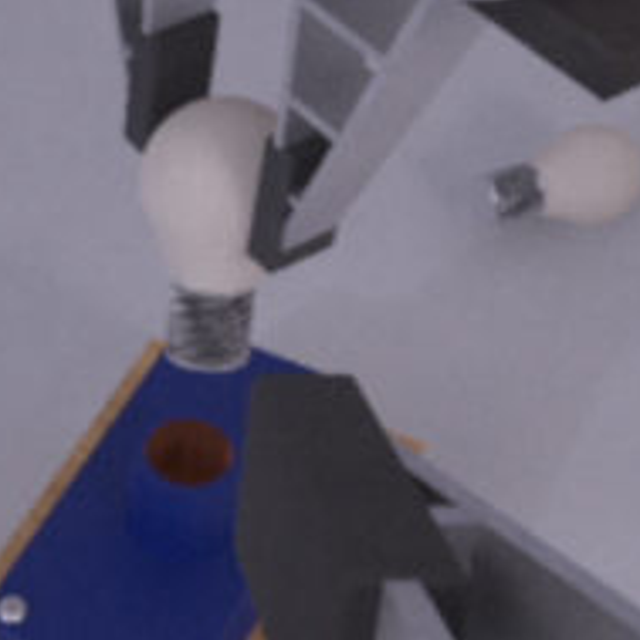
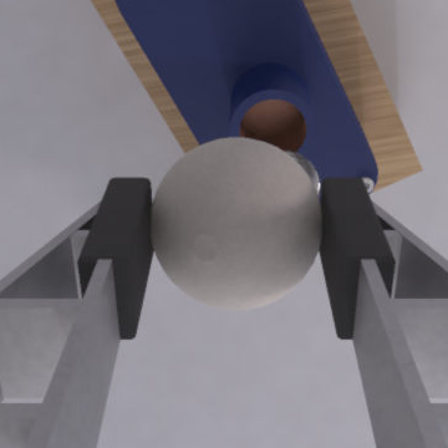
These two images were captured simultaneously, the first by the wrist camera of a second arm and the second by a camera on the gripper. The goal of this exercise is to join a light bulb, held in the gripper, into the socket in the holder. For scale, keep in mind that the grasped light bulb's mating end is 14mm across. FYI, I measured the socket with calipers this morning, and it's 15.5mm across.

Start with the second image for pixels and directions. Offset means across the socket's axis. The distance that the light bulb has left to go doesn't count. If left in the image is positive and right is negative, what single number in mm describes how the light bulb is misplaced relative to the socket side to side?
-1.3 mm

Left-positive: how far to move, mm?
1.3 mm

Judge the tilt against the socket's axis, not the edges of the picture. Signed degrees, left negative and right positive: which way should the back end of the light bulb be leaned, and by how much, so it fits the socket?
+16°

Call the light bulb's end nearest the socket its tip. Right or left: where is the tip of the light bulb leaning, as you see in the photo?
right

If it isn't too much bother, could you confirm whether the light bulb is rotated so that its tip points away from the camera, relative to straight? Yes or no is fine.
Yes

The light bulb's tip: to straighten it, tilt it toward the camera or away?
Toward, by 18°.

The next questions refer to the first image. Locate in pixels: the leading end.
[206, 355]

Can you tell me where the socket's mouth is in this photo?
[188, 452]

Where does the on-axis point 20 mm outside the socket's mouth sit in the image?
[197, 377]

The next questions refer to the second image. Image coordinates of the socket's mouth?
[273, 131]

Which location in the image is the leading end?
[286, 184]

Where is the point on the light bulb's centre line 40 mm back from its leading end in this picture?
[213, 241]

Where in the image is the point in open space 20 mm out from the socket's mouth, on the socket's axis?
[277, 169]

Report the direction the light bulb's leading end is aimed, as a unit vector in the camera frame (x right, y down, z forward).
[0.32, -0.22, 0.92]

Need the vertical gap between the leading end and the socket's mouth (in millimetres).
26.7 mm

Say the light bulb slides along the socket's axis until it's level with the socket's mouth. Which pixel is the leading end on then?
[278, 131]

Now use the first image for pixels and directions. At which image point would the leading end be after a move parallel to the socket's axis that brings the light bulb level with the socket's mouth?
[193, 457]

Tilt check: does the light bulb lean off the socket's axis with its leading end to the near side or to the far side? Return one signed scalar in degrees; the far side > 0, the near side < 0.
-24

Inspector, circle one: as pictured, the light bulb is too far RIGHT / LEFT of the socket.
Right

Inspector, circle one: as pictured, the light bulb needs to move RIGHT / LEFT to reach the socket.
Left
